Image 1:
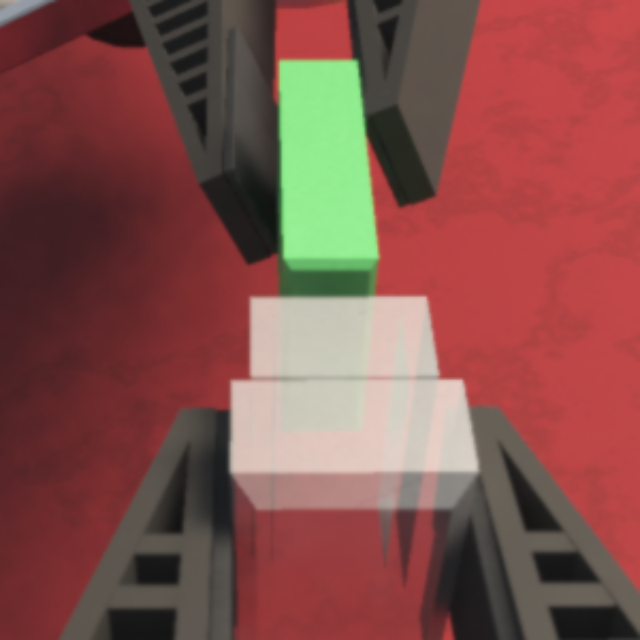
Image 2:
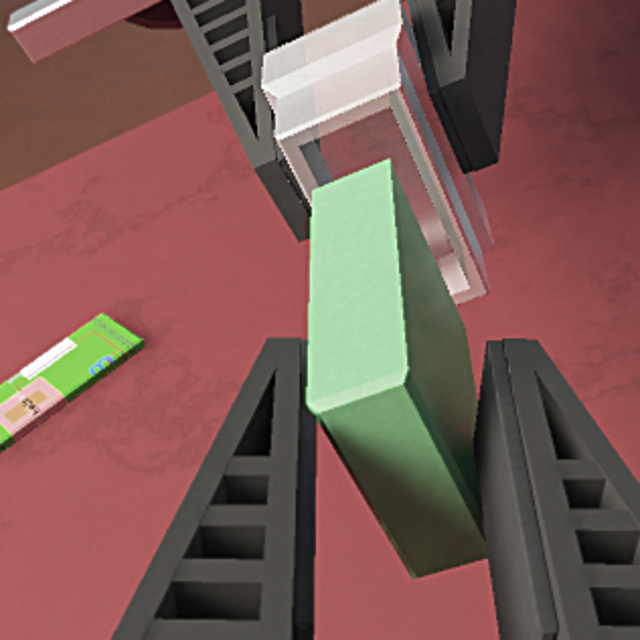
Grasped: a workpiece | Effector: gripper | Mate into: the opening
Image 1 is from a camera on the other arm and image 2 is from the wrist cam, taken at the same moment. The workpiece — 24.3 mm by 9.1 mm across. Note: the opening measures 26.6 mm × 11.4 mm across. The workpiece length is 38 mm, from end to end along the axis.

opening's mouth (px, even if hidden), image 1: x=330, y=414
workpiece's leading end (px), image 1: x=325, y=356
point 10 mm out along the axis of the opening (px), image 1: x=325, y=345
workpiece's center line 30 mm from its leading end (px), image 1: x=316, y=184
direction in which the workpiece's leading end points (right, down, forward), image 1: [-0.01, 0.75, -0.66]
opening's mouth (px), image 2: x=388, y=220
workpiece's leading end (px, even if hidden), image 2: x=392, y=259
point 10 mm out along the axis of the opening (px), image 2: x=392, y=265
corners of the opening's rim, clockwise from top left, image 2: x=298, y=146, x=390, y=106, x=470, y=288, x=386, y=319
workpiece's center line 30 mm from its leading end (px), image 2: x=406, y=431
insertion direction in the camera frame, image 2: [0.03, -0.66, 0.75]
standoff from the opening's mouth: 8.5 mm
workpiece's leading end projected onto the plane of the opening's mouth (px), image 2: x=388, y=221
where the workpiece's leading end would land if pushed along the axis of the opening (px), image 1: x=329, y=415

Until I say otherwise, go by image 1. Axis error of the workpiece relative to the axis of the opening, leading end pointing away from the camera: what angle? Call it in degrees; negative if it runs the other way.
0.2

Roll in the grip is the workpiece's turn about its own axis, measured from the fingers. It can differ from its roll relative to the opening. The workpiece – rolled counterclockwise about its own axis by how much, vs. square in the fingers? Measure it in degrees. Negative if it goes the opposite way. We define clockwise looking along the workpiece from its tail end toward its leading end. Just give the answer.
24.9
